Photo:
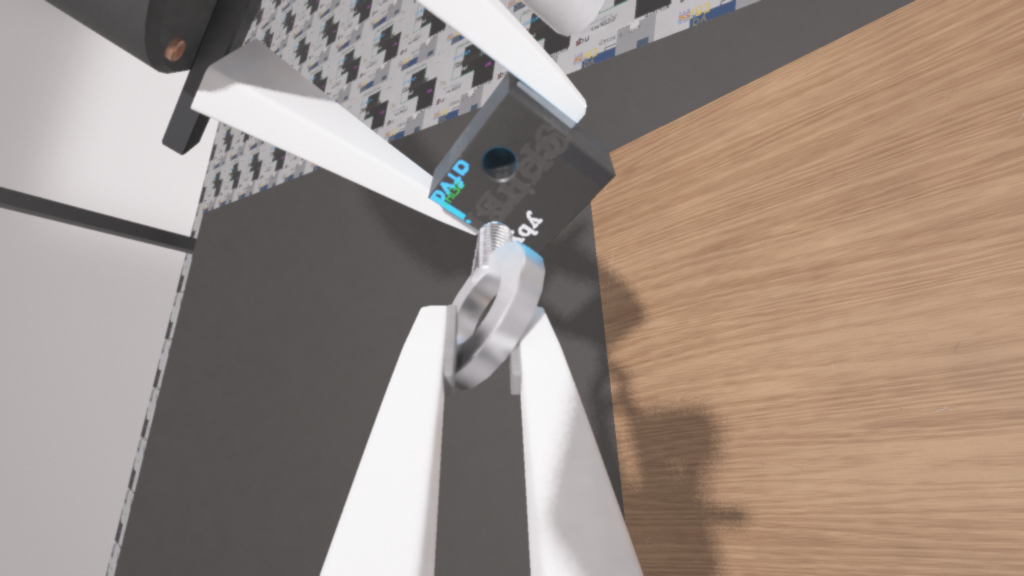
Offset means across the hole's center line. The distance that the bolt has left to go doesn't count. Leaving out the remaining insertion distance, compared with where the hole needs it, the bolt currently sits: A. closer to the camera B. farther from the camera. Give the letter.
B
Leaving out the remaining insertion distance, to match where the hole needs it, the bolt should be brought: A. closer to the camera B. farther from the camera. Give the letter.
A
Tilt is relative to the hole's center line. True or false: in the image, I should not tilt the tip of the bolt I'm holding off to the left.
False
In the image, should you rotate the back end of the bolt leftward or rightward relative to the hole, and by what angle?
Rightward, 3°
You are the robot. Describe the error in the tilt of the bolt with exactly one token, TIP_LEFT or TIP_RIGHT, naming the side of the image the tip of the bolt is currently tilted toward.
TIP_RIGHT
